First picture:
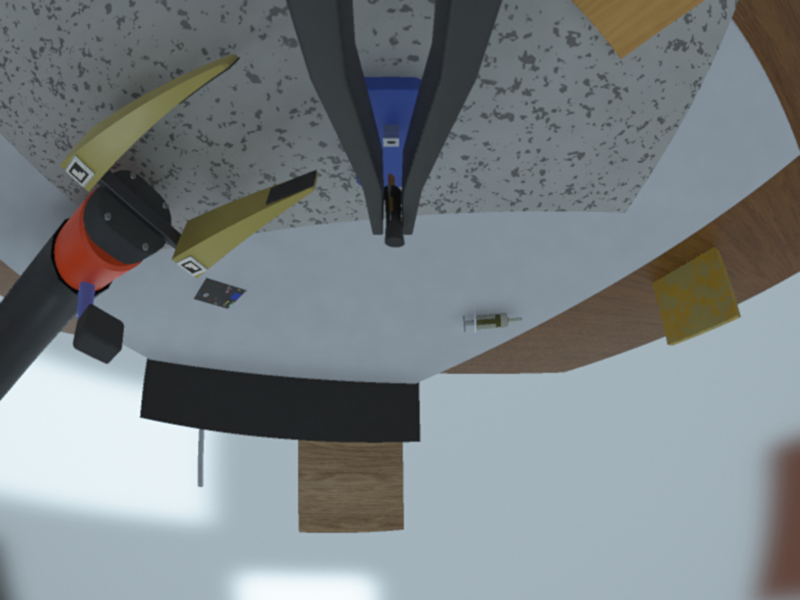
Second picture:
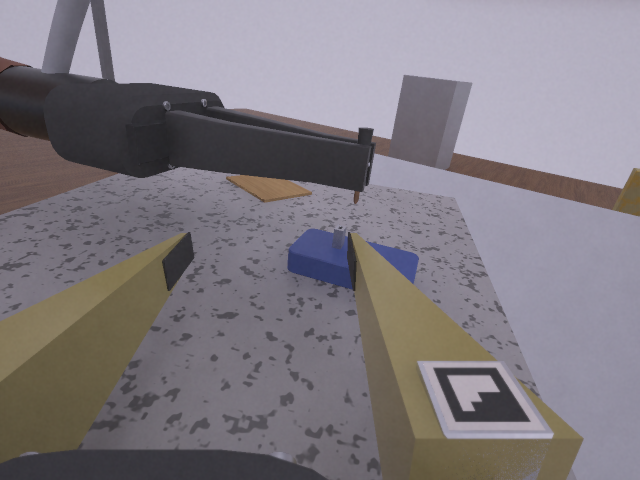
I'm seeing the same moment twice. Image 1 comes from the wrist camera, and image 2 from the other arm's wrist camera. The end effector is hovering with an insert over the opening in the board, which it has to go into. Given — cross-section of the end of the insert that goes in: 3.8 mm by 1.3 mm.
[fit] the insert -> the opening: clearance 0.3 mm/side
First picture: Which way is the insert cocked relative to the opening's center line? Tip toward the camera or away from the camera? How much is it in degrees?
away, 1.5°
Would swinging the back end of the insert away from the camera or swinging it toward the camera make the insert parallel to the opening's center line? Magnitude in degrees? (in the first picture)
away, 1.5°
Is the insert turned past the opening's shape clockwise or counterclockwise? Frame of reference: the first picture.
clockwise
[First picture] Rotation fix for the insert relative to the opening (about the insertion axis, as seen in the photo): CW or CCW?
CCW
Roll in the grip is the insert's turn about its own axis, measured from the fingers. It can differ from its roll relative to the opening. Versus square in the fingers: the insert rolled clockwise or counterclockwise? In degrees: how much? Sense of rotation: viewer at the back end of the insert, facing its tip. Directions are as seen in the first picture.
Can't tell exactly from this view: probably between 59.0° clockwise and 22.0° clockwise. A closer look or another angle would help.
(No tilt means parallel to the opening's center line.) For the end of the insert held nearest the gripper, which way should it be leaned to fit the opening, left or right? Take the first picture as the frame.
left
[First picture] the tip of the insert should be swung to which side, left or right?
right
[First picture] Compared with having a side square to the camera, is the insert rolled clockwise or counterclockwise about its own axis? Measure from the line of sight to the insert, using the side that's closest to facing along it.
clockwise
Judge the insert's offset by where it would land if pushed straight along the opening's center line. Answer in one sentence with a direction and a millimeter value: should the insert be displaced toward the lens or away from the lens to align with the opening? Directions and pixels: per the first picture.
It should be displaced 6.5 mm toward the lens.
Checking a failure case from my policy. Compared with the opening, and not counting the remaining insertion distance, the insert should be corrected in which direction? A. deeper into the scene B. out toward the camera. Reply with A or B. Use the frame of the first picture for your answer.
B
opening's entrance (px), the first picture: (391, 142)
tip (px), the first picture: (391, 174)
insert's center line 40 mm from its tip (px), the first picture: (394, 241)
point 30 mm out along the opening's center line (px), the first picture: (390, 185)
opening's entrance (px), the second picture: (340, 227)
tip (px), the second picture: (355, 203)
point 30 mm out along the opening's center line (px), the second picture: (347, 178)
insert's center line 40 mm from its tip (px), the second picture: (366, 129)
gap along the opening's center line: 16.5 mm
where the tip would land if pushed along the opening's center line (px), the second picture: (351, 230)
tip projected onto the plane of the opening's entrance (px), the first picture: (391, 151)
